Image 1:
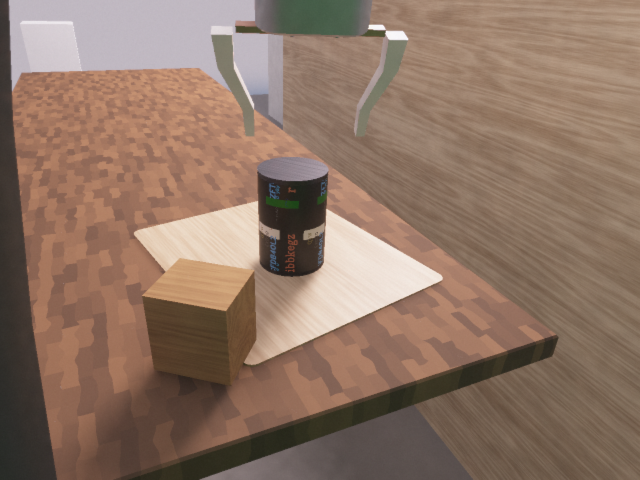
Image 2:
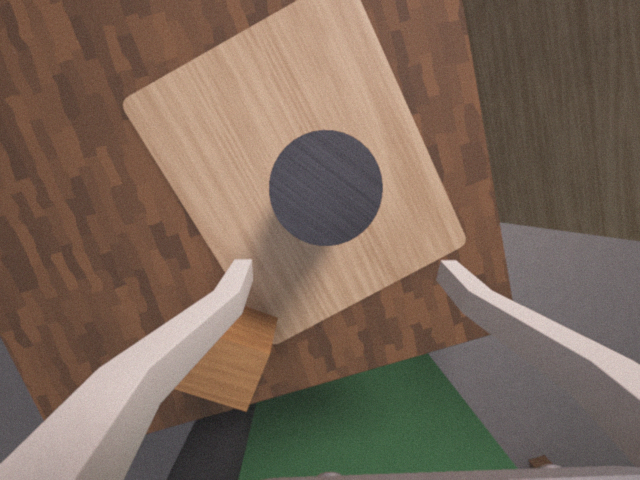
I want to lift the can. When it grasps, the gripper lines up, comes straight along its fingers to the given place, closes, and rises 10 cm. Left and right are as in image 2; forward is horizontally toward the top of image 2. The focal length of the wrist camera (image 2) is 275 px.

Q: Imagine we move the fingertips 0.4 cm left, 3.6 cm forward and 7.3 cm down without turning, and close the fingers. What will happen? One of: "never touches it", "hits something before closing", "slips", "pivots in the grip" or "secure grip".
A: secure grip
